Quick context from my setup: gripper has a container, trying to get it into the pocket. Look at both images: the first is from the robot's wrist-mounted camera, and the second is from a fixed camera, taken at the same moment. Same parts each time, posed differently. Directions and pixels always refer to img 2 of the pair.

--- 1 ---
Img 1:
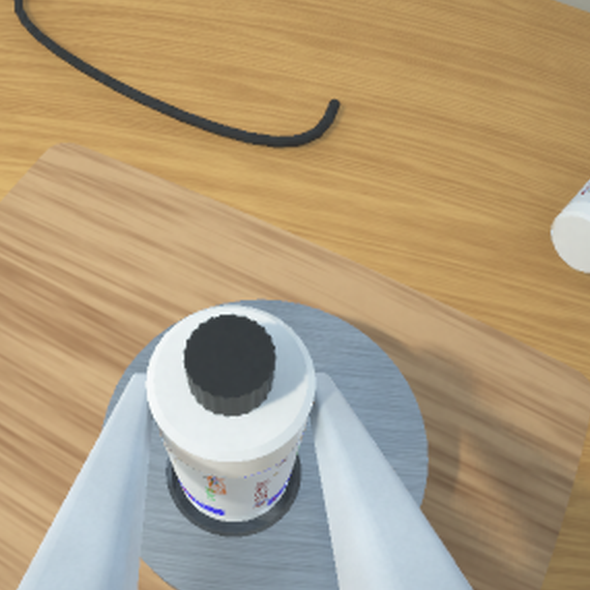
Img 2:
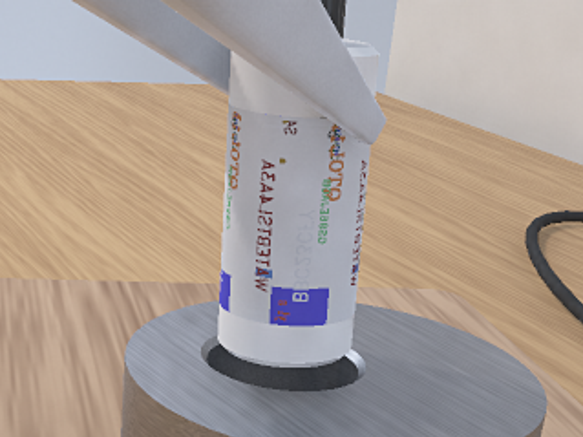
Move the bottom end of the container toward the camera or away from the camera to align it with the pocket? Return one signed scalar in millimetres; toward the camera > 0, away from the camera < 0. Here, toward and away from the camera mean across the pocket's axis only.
0
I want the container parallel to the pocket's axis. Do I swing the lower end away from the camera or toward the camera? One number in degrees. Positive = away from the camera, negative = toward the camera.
1.9
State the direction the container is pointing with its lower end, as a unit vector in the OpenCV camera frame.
[-0.06, 0.92, 0.40]

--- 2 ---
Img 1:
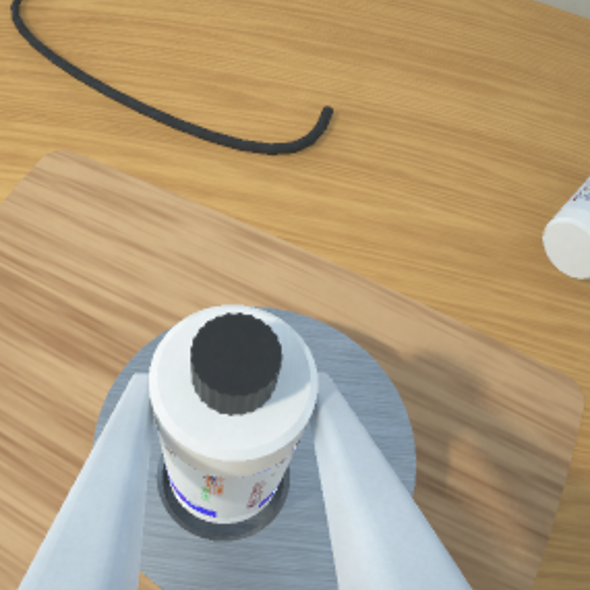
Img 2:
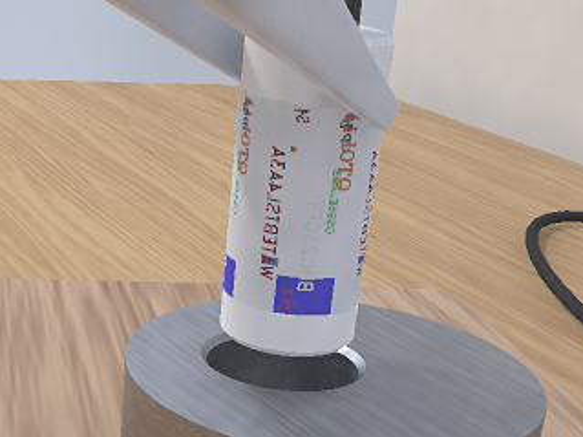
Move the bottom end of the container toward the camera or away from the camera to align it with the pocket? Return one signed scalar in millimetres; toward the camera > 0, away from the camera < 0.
0
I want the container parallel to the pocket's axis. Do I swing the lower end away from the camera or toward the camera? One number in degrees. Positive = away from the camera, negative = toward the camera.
0.0
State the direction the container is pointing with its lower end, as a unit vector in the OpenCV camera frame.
[-0.10, 0.90, 0.43]

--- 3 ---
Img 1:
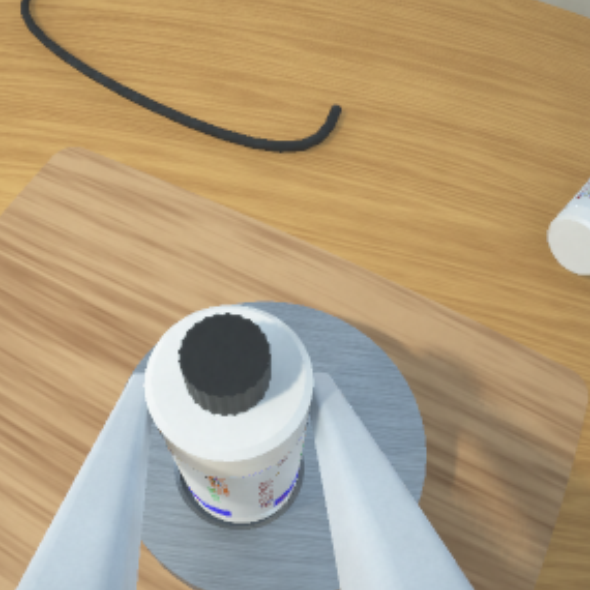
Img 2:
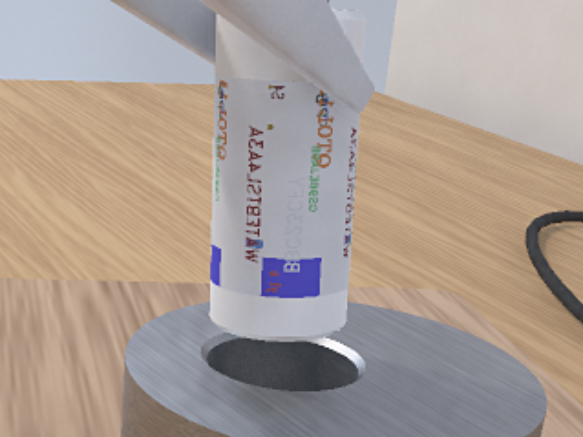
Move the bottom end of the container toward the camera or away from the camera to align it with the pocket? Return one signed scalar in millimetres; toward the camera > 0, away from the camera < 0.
-3
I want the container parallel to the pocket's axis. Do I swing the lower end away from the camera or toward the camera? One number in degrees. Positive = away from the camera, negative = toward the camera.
3.9
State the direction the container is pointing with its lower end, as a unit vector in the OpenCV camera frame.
[-0.04, 0.93, 0.36]

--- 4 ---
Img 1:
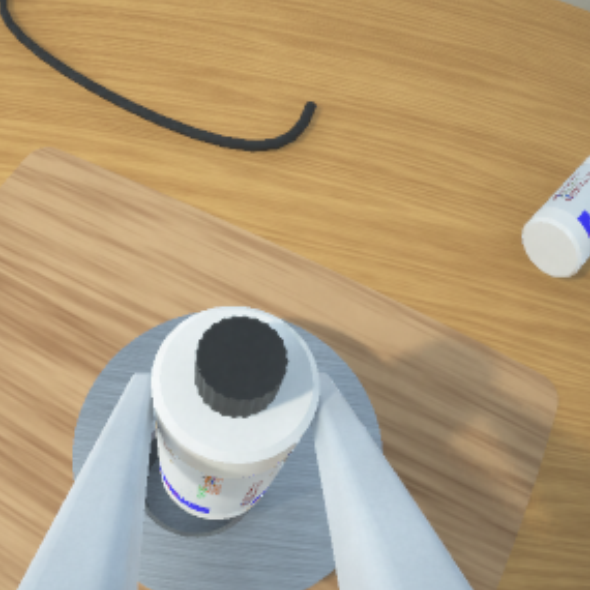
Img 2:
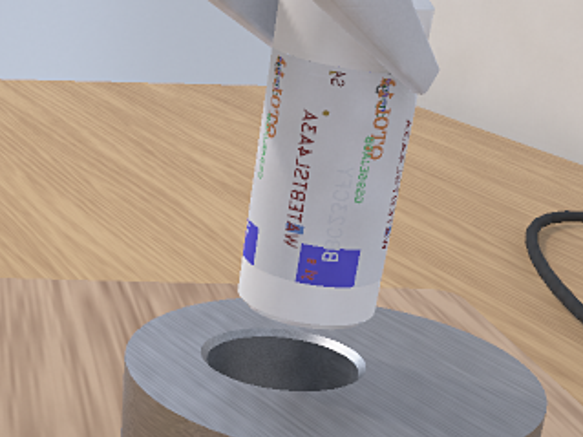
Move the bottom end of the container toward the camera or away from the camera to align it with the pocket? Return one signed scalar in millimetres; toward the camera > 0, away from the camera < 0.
-6
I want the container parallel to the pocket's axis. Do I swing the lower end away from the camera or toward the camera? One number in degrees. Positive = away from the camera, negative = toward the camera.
-0.9
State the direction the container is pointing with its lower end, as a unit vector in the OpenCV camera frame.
[-0.15, 0.89, 0.44]
